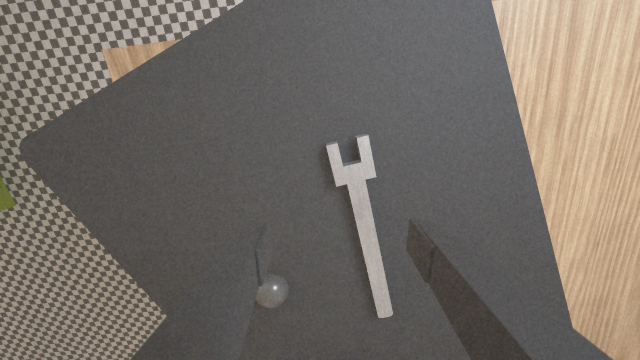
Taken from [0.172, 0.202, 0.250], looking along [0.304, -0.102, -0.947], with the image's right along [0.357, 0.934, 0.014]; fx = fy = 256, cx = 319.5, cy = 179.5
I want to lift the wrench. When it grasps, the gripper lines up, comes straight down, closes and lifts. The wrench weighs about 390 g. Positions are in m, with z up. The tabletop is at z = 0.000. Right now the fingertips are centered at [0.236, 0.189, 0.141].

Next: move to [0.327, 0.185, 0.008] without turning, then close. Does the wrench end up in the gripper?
Yes.

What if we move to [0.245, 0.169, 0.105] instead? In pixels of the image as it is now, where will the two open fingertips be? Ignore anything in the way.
[256, 227] and [360, 225]

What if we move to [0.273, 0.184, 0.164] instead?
[286, 333] and [434, 330]
